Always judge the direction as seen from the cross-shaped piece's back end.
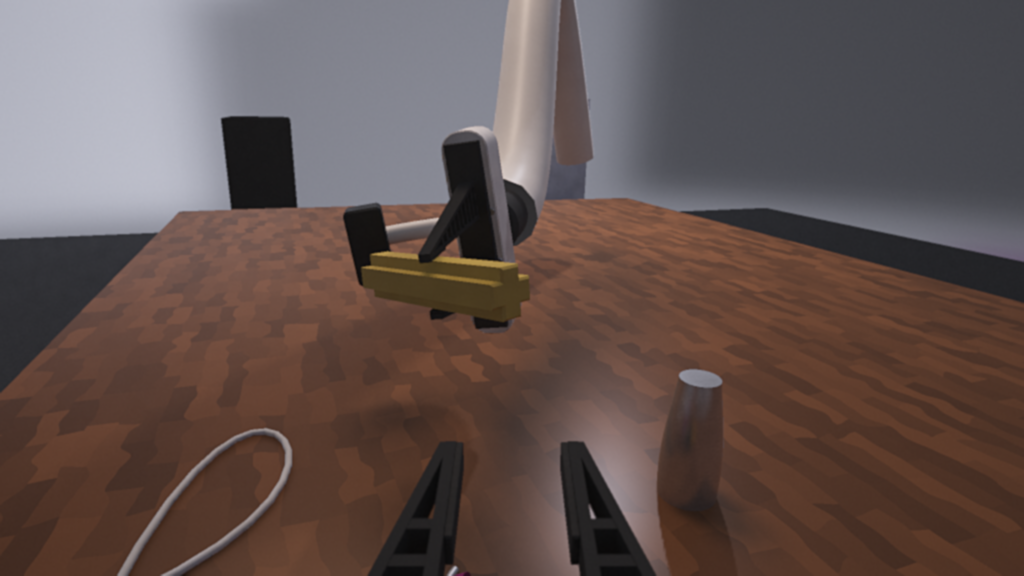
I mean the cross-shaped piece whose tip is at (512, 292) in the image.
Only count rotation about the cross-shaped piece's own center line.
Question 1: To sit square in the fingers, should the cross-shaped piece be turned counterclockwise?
no
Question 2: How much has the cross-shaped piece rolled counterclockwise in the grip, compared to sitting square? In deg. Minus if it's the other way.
8
